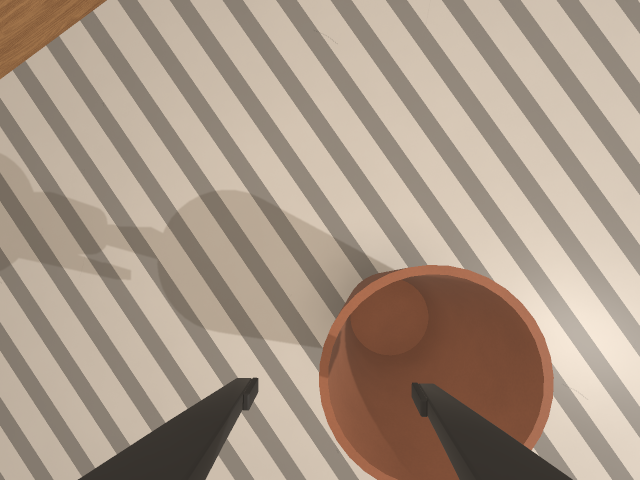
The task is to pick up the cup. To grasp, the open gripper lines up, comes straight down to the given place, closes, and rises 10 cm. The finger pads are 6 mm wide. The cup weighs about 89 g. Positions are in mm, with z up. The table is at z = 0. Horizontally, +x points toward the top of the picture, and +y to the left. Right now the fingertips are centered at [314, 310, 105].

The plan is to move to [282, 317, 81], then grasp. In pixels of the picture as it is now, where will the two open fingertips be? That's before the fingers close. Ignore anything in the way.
[256, 431] and [386, 436]

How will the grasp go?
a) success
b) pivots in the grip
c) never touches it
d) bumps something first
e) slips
d

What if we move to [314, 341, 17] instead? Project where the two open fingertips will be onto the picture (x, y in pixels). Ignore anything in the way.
[242, 328] and [334, 331]

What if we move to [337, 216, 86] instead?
[479, 320] and [621, 323]
